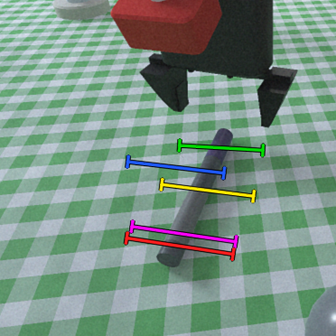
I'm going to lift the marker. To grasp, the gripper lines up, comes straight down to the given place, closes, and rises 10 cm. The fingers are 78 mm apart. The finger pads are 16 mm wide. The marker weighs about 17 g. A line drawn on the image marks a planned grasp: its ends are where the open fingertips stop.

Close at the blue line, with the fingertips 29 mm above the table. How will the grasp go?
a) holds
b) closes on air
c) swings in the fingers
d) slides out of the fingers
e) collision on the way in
b
